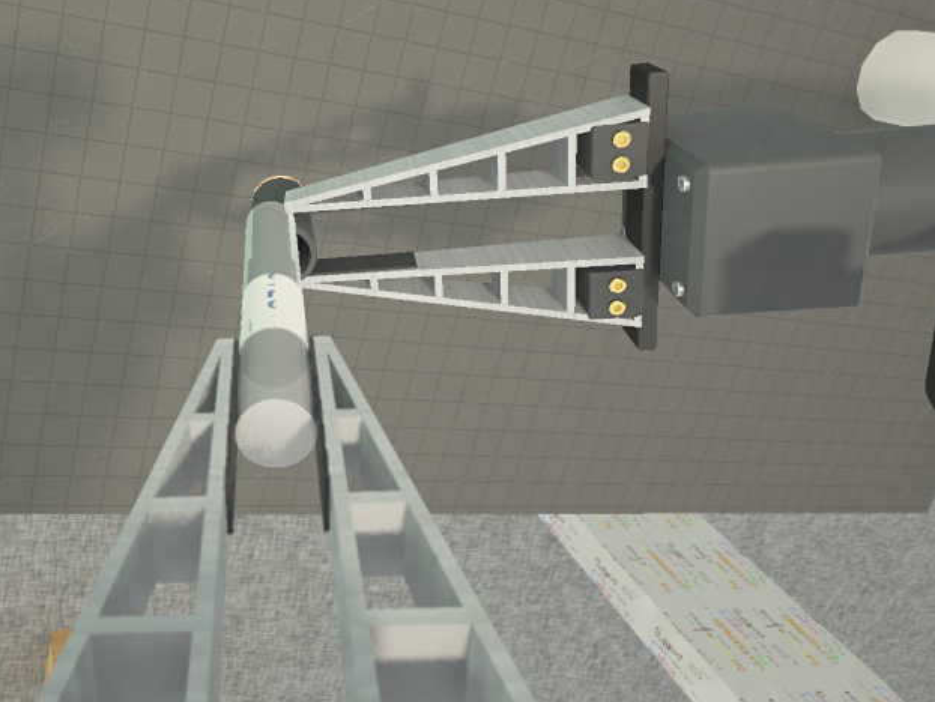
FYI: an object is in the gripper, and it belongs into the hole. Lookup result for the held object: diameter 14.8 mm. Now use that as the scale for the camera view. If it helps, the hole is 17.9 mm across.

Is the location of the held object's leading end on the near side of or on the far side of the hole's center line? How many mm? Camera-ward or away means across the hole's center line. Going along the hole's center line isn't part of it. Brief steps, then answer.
Tip at (270, 222), hole at (283, 255)
Gap along the axis ≈ 9.4 mm
Pushed straight in, it lands at (270, 211)
Its miss has a component of 44.9 px to the near side
Scale that way ≈ 2.87 px/mm
Offset = 44.9 / 2.87 = 15.6 mm
Answer: 15.6 mm to the near side
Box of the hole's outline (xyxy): [256, 230, 310, 280]
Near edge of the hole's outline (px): (282, 230)
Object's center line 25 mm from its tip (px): (271, 257)
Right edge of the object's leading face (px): (292, 221)
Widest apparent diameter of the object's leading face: 43 px
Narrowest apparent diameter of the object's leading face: 40 px
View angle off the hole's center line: 25 degrees
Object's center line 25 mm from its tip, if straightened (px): (271, 257)
